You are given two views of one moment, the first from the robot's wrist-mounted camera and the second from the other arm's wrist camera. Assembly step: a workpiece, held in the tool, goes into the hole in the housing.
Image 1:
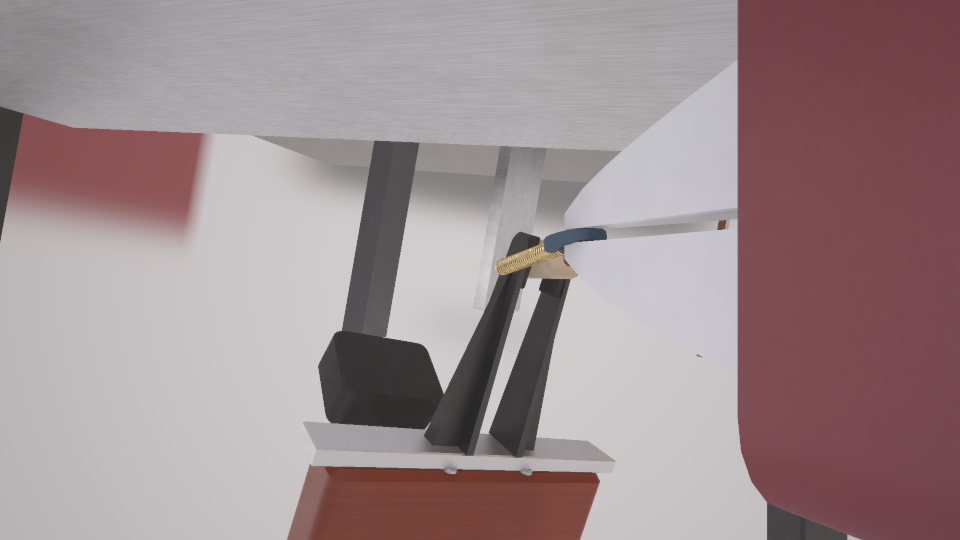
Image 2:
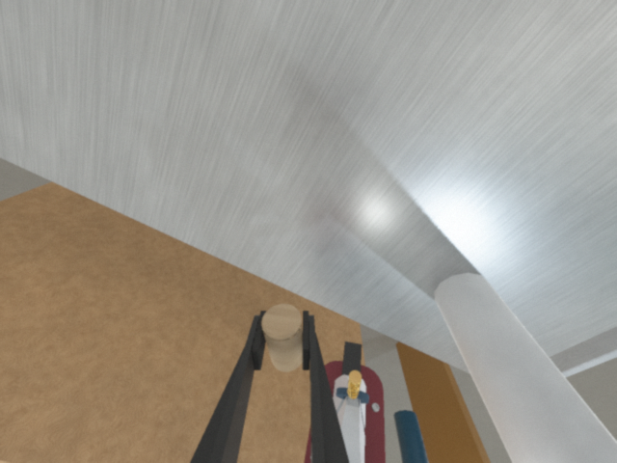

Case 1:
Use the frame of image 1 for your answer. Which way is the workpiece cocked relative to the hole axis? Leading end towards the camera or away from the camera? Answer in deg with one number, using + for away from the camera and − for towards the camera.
1
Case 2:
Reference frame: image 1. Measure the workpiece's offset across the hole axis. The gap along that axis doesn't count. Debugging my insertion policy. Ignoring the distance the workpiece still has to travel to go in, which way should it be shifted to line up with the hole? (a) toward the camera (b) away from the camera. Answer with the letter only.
b
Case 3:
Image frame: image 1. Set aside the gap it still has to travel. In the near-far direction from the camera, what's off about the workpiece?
It's too near the camera.
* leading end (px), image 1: (501, 267)
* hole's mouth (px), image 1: (569, 258)
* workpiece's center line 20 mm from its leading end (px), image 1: (538, 254)
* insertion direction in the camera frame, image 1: [-0.52, 0.00, 0.86]
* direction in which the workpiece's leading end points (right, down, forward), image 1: [-0.49, 0.18, 0.85]
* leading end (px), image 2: (355, 377)
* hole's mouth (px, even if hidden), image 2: (287, 353)
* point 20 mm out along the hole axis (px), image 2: (291, 375)
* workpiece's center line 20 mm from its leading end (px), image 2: (353, 388)
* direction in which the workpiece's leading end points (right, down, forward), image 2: [-0.11, -0.68, -0.73]
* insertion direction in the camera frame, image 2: [-0.05, -0.80, -0.60]
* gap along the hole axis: 0.6 mm
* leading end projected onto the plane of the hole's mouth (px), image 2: (355, 376)
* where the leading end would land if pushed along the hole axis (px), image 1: (500, 267)
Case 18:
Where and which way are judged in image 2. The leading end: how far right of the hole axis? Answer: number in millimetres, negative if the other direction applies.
26.9
